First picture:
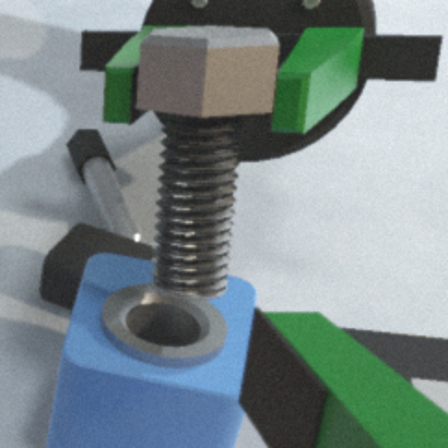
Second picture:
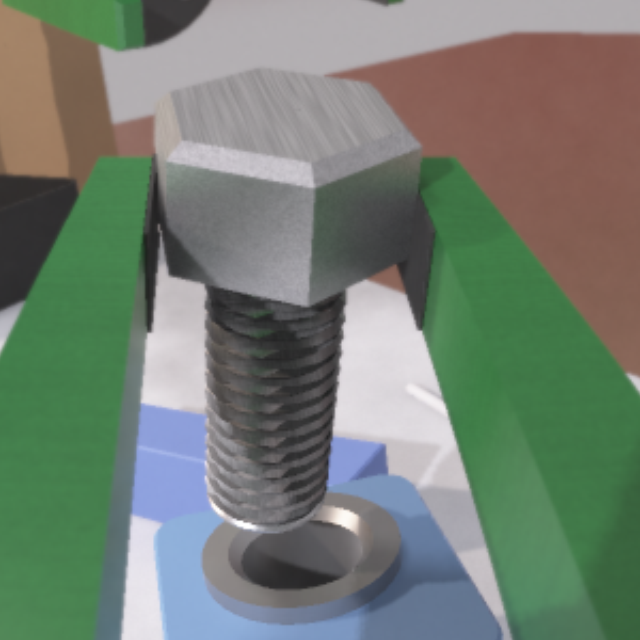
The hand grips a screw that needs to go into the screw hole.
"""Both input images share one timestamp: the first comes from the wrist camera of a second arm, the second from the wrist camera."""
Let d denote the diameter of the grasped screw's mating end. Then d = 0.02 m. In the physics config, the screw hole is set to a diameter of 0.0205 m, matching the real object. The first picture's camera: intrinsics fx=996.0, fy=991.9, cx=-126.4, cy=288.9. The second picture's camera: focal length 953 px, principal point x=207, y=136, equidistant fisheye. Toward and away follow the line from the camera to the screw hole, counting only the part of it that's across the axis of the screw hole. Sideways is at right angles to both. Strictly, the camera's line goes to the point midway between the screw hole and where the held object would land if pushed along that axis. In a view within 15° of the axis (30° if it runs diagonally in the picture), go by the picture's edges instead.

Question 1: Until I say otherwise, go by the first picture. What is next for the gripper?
Swing the screw's back end 8° right and 14° closer to the camera, pivoting on its tip. Shift the screw 4.2 mm left. Then slide it straight in.
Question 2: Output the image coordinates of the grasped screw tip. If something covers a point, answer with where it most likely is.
x=188, y=288
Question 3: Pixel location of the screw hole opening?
x=164, y=319
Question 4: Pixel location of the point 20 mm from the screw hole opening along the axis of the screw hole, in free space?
x=178, y=258
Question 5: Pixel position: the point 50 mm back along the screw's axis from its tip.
x=204, y=100
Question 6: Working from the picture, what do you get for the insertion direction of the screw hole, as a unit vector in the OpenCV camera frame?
[-0.01, 0.81, 0.58]
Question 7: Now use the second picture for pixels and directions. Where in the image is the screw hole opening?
x=300, y=545
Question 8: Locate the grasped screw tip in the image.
x=266, y=492
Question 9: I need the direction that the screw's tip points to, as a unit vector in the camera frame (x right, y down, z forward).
[0.00, 0.91, 0.41]
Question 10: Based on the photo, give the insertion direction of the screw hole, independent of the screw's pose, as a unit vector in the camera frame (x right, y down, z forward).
[0.16, 0.97, 0.18]
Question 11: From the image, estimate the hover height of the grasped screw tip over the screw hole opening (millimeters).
11.6 mm
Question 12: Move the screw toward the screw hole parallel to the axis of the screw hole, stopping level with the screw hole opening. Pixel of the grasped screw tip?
x=275, y=548
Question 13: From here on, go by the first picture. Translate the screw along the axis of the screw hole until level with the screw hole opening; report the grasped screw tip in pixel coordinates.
x=179, y=323
